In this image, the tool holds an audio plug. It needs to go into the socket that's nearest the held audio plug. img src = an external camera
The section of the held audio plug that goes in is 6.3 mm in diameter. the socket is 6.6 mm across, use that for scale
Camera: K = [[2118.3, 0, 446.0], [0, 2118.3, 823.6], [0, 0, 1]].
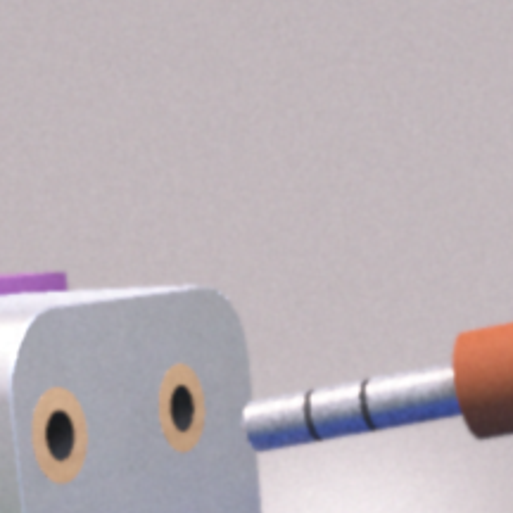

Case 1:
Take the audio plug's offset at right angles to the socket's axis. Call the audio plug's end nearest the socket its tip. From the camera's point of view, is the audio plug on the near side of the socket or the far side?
The far side.
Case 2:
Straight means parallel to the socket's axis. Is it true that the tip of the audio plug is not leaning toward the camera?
No
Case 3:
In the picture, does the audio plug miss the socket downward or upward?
It misses upward in the picture.
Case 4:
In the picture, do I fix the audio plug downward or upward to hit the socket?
Fix it downward in the picture.
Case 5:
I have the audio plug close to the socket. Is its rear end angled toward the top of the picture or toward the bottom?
Top
